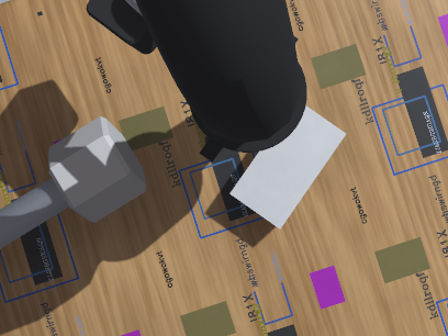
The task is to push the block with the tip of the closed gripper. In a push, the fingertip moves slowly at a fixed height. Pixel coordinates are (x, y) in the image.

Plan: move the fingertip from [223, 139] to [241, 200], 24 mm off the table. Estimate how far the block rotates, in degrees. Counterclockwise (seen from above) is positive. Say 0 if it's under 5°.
23

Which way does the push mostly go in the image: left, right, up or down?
down
